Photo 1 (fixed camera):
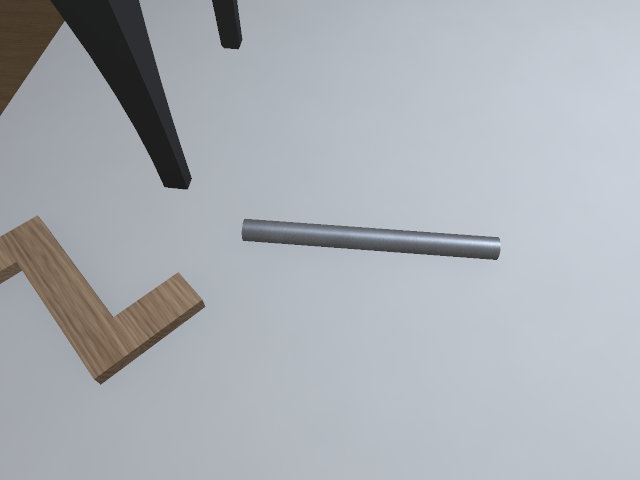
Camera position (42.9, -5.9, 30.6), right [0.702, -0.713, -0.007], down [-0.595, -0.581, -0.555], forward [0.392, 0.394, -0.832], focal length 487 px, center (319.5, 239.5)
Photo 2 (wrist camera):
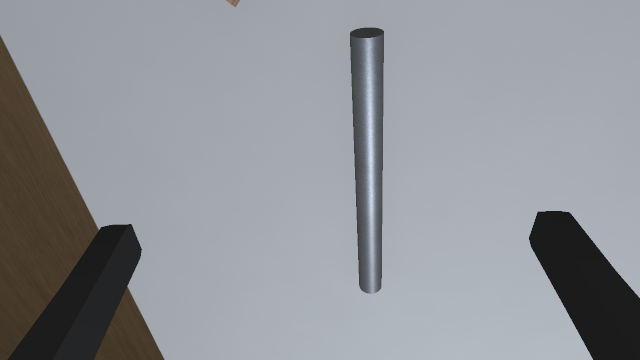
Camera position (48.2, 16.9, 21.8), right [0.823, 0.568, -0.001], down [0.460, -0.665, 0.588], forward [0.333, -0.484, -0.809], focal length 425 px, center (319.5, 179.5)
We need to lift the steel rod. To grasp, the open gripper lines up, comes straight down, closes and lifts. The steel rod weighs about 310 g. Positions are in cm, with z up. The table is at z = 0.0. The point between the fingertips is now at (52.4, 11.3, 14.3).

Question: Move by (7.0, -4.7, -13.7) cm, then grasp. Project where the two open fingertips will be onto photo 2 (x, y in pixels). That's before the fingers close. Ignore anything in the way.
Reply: (297, 174) and (453, 169)

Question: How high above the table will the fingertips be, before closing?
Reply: 0.6 cm

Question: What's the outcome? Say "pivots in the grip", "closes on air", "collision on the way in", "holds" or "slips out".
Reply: holds

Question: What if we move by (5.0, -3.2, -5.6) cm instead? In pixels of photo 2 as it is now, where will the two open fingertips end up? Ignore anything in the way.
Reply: (269, 240) and (495, 233)
